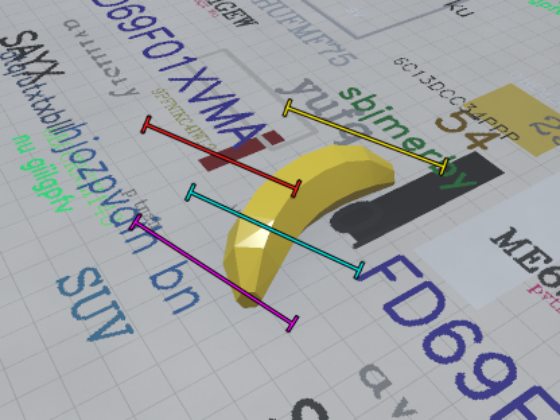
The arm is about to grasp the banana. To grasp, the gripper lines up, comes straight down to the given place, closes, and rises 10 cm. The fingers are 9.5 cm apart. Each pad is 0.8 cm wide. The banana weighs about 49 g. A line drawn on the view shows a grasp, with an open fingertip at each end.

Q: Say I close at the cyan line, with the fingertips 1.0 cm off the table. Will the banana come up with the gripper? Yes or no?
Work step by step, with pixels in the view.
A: Open fingertips: [190, 192] and [359, 270]
Way in: clear.
The fingers overlap it by 1.7 cm from their tips.
Width at the pads: 3.2 cm
Once gripped, the pads press on it about 5° from head-on.
Weight: about 49 g
Center of mass: [300, 204], 1.9 cm horizontally from the middle of where it's gripped
The pads can hold that.
Answer: Yes
